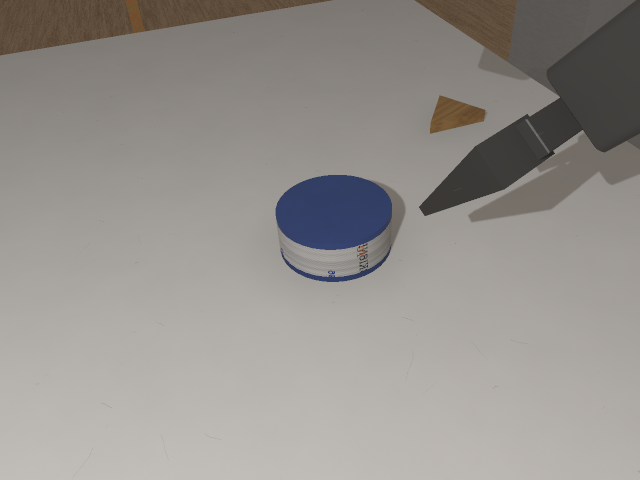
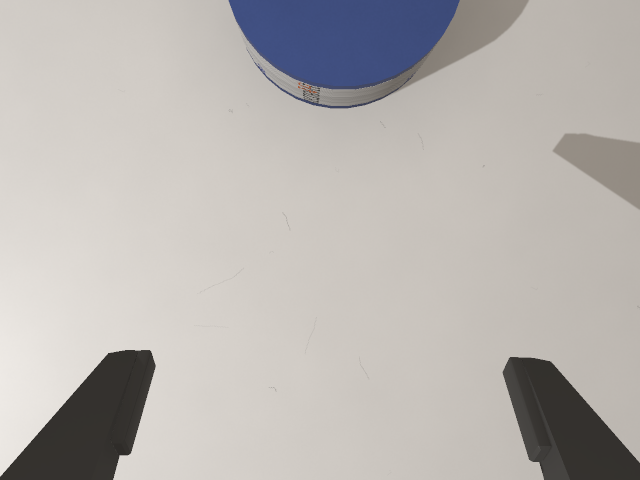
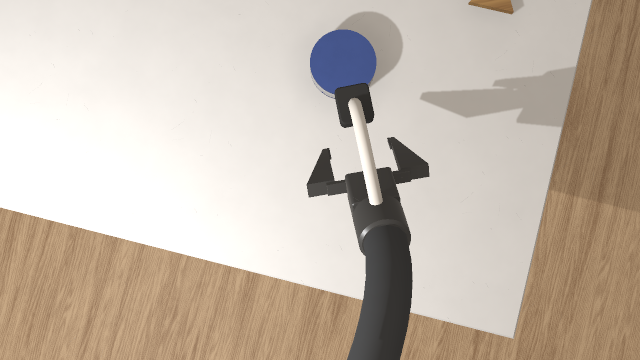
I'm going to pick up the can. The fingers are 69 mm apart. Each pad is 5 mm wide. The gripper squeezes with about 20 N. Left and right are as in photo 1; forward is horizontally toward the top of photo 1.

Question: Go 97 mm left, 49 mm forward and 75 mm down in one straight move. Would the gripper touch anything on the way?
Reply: No
